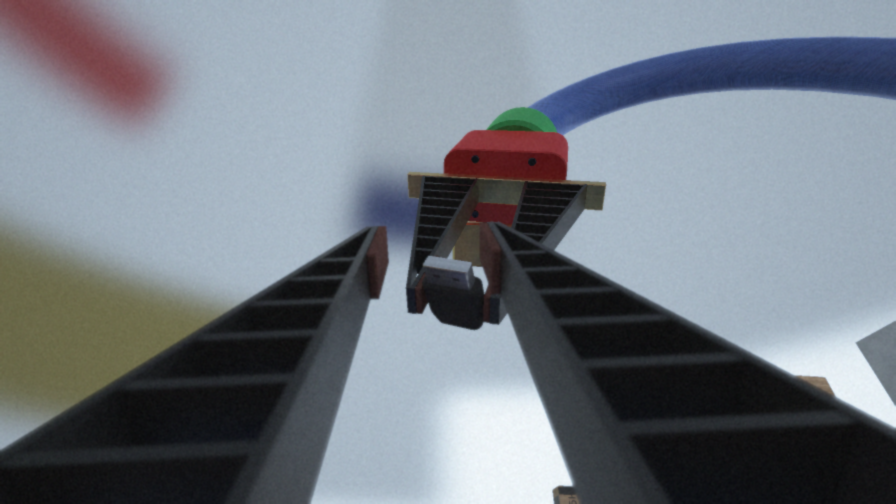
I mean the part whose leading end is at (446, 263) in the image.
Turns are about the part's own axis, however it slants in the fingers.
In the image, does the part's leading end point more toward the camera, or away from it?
Toward
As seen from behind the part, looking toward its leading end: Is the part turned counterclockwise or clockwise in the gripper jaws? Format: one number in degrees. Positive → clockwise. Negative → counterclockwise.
-10
